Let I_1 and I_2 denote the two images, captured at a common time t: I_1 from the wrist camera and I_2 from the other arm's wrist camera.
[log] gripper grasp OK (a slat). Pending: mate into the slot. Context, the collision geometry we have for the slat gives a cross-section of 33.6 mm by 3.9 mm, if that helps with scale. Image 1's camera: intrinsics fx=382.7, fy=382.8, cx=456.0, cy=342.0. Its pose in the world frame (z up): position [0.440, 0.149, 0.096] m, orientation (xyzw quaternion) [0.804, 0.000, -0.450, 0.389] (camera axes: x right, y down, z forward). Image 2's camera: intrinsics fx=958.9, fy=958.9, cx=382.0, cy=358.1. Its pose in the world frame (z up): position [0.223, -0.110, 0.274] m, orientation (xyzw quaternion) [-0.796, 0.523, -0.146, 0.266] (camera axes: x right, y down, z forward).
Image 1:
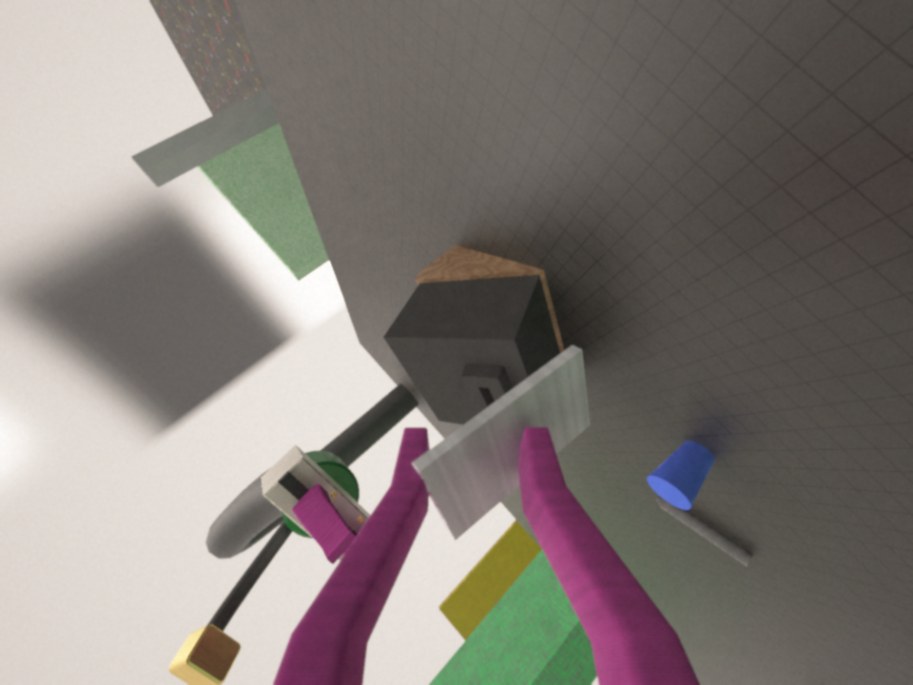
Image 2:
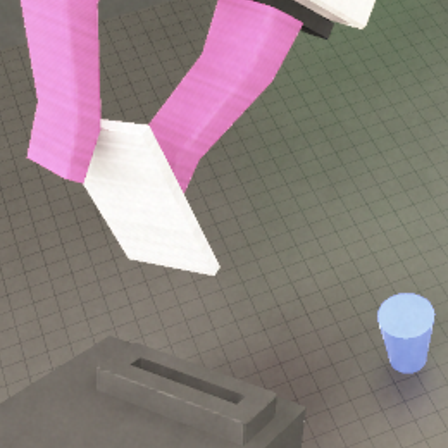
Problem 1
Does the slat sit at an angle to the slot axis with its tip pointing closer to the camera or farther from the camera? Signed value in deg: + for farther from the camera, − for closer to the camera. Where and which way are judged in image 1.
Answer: -4
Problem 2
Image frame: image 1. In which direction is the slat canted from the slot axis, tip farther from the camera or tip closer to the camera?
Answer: Closer
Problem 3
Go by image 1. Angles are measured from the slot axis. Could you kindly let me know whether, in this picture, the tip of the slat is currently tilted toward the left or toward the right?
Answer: The tip is tilted toward the right.
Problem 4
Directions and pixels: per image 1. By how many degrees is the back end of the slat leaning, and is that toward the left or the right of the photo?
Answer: 31°, toward the left.
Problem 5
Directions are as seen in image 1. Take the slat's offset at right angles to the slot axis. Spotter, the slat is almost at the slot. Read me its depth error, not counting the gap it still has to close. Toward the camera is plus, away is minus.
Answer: +50.1 mm
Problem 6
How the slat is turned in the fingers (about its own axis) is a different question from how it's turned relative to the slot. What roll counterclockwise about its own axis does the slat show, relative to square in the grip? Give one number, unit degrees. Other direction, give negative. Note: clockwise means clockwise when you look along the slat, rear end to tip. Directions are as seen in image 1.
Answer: 26
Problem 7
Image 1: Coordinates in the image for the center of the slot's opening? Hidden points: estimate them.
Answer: [494, 411]
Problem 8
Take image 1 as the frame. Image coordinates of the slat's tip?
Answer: [582, 387]
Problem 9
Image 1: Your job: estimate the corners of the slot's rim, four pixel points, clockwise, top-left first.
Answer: [477, 387], [488, 388], [510, 432], [500, 431]
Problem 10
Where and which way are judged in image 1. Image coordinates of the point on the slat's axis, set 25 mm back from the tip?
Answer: [526, 432]
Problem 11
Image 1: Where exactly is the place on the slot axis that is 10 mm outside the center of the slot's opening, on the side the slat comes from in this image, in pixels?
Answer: [487, 429]
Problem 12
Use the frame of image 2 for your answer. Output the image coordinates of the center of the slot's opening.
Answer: [187, 380]
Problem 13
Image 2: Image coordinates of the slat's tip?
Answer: [173, 262]
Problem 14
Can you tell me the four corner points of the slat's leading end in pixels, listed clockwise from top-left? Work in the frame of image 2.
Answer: [134, 250], [220, 267], [214, 276], [129, 259]
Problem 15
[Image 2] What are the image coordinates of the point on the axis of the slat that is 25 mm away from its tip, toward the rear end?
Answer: [143, 209]
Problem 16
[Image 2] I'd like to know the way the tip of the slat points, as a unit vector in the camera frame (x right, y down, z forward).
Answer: [0.19, 0.58, 0.79]
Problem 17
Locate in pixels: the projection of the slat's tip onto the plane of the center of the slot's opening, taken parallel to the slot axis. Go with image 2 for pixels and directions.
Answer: [172, 288]
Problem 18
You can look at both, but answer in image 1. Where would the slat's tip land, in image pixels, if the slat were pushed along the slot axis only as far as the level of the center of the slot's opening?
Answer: [586, 366]
